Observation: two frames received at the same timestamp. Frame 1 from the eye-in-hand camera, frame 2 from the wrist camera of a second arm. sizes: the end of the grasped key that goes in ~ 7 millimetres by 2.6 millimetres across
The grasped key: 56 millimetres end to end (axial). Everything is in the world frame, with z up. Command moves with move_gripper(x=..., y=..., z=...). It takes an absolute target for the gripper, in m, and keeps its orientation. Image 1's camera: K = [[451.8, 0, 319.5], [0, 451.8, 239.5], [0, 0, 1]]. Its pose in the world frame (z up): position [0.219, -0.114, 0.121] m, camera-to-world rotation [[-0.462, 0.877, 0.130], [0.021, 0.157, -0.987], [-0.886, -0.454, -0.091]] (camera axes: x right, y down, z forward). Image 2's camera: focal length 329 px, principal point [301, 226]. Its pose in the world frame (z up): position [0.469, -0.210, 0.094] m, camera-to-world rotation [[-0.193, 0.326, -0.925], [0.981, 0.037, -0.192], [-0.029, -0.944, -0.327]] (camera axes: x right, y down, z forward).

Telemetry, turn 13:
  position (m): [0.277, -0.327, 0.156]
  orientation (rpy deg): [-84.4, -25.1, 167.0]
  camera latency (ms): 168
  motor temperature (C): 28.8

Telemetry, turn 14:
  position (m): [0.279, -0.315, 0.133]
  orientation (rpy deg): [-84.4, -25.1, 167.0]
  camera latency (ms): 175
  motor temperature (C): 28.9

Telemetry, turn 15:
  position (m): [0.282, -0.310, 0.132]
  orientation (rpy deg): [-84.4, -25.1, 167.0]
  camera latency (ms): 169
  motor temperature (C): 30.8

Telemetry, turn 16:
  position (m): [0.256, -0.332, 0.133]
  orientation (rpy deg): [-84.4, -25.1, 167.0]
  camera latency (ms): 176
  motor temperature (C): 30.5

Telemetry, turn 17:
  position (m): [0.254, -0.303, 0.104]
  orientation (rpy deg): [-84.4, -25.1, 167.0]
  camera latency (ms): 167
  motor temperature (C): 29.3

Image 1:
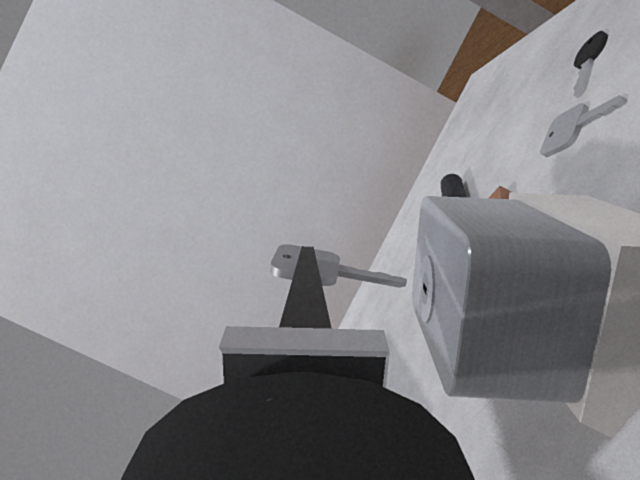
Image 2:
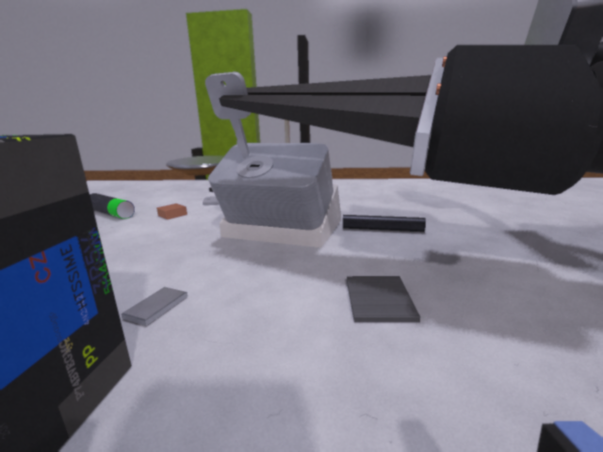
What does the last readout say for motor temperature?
29.3 C
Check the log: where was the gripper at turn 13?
[0.277, -0.327, 0.156]
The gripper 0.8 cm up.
move_gripper(x=0.254, y=-0.303, z=0.112)
